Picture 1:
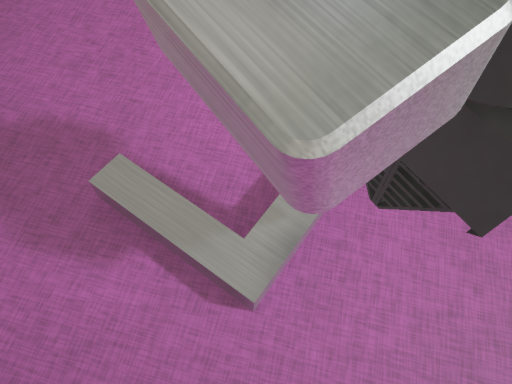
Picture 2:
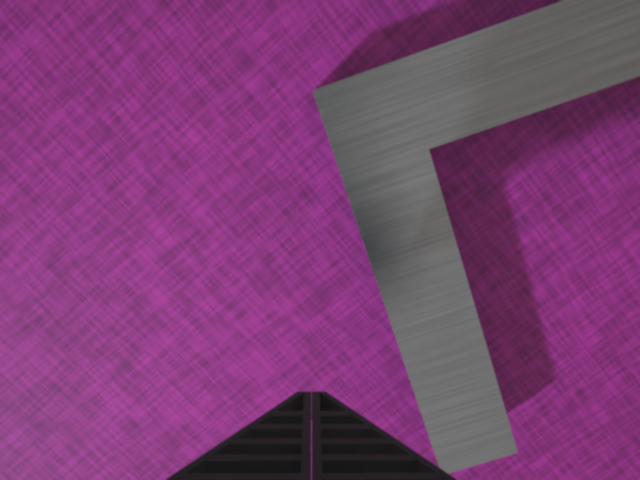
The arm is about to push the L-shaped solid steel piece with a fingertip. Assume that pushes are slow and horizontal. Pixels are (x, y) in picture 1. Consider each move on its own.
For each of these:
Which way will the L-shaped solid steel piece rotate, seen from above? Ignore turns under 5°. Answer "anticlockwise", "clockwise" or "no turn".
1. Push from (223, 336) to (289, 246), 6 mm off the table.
anticlockwise
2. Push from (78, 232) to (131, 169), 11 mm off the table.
clockwise
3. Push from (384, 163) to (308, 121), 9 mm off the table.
anticlockwise
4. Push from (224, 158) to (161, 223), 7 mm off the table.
anticlockwise
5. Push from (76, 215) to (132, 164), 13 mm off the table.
clockwise
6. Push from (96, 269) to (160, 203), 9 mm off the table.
clockwise
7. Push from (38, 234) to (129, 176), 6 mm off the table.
clockwise
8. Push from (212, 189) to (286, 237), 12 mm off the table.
no turn
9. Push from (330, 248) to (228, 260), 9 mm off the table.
clockwise
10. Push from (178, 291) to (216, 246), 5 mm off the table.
no turn
